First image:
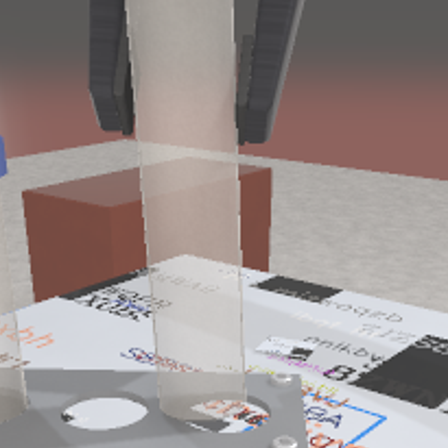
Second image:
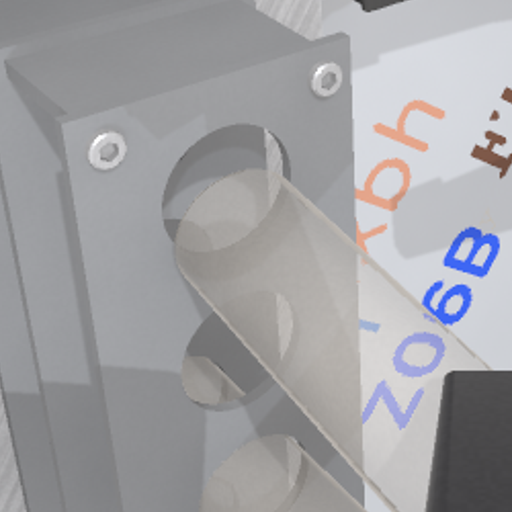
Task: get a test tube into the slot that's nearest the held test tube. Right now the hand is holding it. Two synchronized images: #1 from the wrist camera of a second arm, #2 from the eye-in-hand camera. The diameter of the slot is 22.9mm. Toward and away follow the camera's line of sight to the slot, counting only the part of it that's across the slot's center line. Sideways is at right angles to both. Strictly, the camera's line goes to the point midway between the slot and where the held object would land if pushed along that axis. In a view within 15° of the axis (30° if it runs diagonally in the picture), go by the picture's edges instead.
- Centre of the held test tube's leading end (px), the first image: [202, 406]
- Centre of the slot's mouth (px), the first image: [225, 411]
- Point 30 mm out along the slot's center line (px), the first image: [227, 298]
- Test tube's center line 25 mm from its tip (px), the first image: [197, 310]
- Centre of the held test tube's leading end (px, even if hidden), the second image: [235, 227]
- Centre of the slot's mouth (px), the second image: [228, 192]
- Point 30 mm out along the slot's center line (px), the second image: [339, 278]
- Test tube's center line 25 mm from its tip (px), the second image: [318, 311]
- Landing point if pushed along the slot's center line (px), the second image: [231, 224]
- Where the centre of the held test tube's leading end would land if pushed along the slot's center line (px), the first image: [202, 411]

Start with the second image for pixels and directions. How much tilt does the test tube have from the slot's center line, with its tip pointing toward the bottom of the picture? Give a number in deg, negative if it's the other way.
-4

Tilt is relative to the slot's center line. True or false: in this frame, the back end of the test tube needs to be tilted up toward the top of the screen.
True

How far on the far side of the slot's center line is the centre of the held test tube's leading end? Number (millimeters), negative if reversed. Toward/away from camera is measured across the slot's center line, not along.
+4.7

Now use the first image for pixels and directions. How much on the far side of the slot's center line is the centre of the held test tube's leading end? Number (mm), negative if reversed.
+0.3
